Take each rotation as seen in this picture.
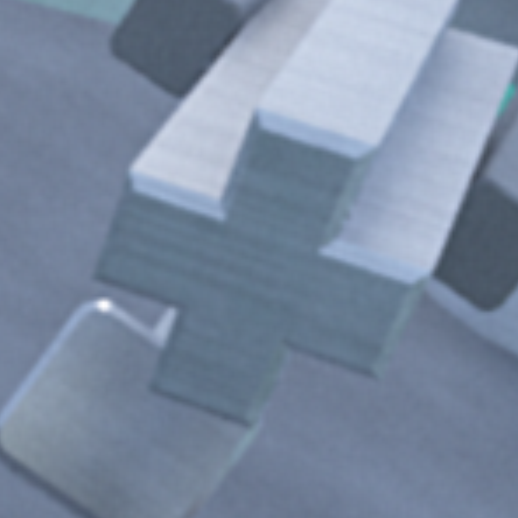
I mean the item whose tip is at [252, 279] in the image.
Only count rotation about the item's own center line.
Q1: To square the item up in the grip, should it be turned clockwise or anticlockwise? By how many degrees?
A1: Clockwise, 15 degrees
